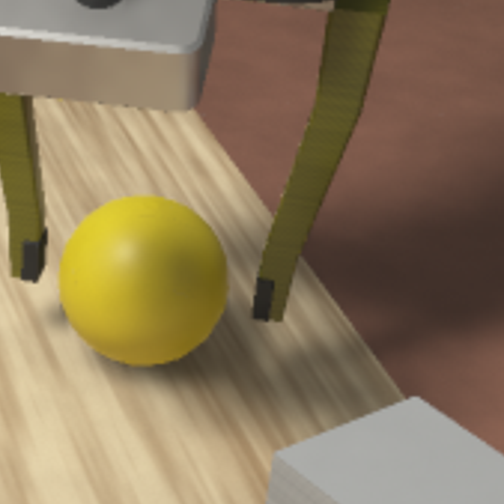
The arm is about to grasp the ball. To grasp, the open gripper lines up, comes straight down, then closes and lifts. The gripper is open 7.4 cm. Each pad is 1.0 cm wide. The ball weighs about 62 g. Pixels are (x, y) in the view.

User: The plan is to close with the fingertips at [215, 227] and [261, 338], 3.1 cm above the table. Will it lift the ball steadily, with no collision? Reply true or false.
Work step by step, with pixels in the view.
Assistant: Way in: clear.
The fingers overlap it by 1.0 cm from their tips.
They only catch its edge, so the first finger pushes it aside.
Answer: false
